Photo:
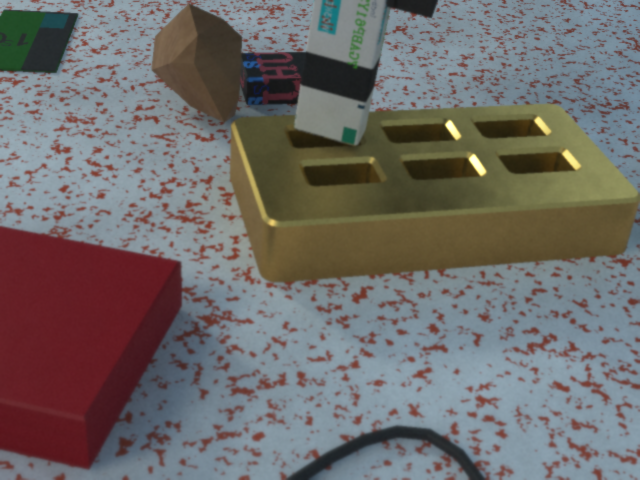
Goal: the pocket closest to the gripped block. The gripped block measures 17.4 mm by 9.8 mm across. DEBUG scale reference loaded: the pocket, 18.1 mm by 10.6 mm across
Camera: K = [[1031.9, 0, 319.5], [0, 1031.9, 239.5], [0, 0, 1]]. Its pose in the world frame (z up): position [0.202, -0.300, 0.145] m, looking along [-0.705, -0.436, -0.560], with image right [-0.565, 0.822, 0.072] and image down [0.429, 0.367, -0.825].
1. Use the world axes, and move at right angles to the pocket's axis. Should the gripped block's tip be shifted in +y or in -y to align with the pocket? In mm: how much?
-y, 0.6 mm
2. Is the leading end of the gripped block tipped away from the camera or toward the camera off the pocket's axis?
away
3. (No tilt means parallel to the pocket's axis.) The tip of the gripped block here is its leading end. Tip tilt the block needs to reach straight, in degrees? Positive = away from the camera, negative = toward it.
-3°
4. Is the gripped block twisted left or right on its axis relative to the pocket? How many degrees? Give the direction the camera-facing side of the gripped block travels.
left, 29 degrees
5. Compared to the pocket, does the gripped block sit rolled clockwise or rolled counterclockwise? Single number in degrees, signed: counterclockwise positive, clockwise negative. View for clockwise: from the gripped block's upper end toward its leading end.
-29
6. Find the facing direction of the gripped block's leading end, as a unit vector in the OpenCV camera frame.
[-0.15, 0.78, 0.60]
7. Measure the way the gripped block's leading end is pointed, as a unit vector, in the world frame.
[0.00, -0.10, -1.00]
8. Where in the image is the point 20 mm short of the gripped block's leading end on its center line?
(341, 62)
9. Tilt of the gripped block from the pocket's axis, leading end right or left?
left
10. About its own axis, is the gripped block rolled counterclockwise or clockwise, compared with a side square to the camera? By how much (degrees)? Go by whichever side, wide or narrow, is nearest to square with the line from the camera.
clockwise, 10 degrees
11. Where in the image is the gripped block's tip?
(329, 130)
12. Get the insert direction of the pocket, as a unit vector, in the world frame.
[0.00, 0.00, -1.00]
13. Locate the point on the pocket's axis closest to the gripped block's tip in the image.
(325, 131)
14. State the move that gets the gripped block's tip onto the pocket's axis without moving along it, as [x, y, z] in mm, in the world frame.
[1.2, -0.6, 0.0]
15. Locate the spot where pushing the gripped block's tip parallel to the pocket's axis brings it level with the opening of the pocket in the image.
(329, 133)
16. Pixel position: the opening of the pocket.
(324, 134)
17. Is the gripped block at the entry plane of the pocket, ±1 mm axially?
yes
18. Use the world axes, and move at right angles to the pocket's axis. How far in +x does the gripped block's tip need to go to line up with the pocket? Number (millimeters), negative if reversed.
1.2
